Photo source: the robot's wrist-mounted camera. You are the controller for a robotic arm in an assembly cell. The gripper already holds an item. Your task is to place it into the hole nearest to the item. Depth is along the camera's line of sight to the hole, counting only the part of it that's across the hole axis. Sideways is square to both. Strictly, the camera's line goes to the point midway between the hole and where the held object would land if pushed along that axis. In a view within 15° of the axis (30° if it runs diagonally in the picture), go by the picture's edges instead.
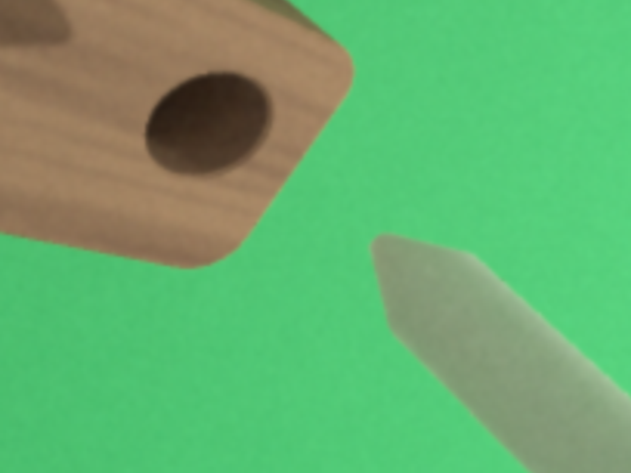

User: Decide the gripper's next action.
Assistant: Shift the item 2.9 mm toward the bottom of the picture and 1.3 mm toward the viewer. Then guide it straight in.

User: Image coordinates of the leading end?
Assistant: [381, 243]

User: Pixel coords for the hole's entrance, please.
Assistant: [210, 126]

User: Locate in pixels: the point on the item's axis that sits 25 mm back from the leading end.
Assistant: [573, 427]

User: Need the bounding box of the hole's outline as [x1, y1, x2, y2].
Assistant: [147, 74, 269, 177]

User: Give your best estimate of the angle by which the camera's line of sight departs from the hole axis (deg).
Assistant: 41°

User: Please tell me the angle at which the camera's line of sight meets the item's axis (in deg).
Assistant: 50°

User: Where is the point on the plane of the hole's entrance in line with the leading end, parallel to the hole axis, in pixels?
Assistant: [245, 113]
